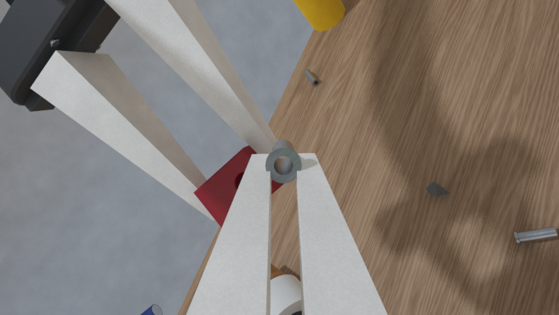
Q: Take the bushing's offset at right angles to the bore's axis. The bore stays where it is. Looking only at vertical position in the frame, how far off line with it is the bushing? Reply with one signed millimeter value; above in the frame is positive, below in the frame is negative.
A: +16.3 mm
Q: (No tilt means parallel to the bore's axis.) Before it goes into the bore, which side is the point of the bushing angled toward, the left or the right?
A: It's angled toward the left.
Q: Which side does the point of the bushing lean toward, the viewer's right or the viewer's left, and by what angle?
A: The viewer's left, 16°
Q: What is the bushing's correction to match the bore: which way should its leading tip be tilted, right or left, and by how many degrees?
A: Right, 16 degrees
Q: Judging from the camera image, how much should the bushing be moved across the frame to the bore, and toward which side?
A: 18.3 mm toward the left
